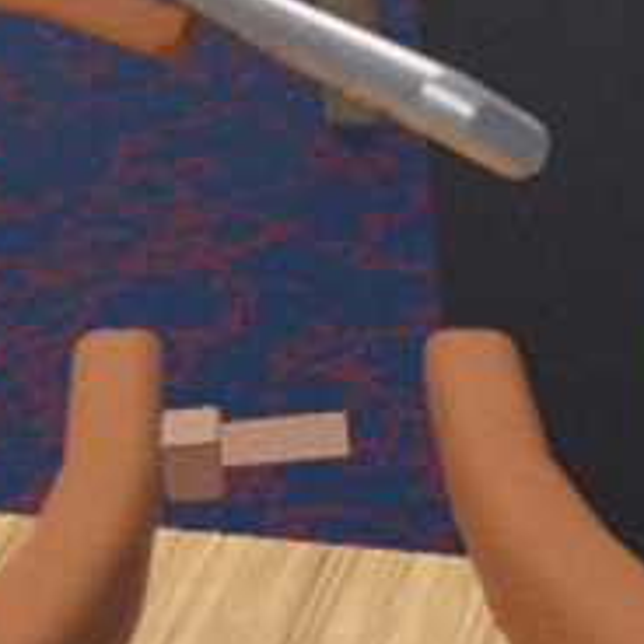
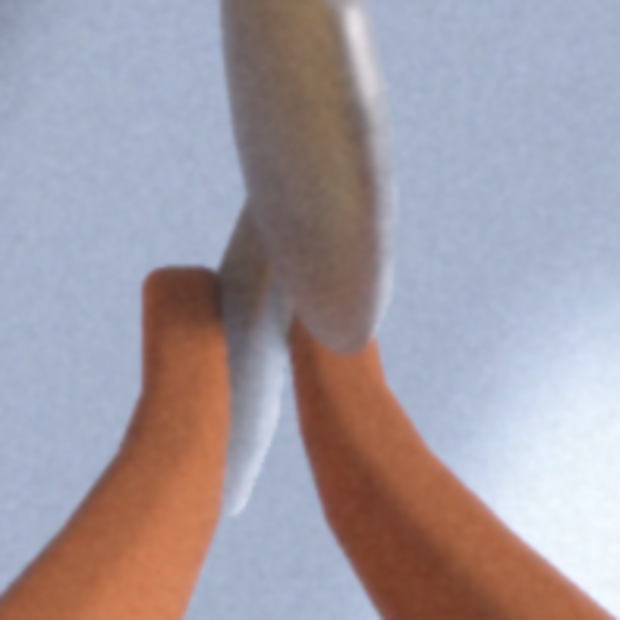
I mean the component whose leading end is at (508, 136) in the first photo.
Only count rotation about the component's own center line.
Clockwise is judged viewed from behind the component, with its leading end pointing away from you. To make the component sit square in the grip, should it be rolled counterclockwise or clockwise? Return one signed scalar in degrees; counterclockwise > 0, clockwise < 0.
-14
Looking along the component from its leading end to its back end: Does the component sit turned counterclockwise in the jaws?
No
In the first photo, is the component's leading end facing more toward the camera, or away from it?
Toward
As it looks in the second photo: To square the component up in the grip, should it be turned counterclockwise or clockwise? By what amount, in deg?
Clockwise, 14 deg
